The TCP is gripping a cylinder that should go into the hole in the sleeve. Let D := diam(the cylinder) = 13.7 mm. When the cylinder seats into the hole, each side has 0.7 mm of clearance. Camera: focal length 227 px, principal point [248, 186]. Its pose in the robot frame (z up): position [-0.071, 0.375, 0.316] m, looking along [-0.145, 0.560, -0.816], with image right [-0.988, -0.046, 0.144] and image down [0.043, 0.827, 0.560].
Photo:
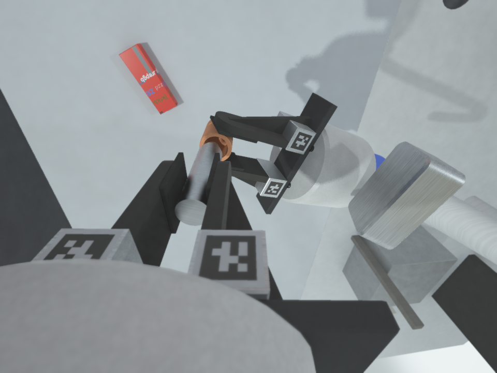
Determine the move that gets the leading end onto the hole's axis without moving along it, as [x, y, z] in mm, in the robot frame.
[-1.5, 1.6, 0.2]

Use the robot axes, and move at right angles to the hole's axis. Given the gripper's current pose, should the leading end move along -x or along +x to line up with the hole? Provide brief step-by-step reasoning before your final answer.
Move right ≈ 1.9 mm, along [-0.96, 0.27, 0.12]
Move to the far side ≈ 1.2 mm, along [0.26, 0.96, -0.04]
x: 1.9 × -0.96 + 1.2 × 0.26 = -1.5 mm
=> -x

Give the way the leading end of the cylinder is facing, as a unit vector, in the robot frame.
[-0.14, -0.02, -0.99]

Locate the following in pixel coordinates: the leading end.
[212, 148]

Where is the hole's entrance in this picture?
[215, 148]

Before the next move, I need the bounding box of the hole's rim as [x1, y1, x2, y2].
[203, 136, 227, 159]

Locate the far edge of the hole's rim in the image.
[212, 158]

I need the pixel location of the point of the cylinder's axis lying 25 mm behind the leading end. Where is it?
[205, 169]

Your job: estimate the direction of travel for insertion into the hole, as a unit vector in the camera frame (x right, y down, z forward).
[-0.01, -0.57, 0.82]

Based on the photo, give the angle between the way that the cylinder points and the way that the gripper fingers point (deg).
0

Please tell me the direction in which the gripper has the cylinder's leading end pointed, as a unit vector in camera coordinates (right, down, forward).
[0.00, -0.57, 0.82]

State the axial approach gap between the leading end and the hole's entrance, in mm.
3.4

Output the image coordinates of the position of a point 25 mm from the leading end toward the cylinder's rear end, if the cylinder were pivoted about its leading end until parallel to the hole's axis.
[206, 169]

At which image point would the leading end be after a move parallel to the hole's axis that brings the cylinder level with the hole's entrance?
[212, 145]
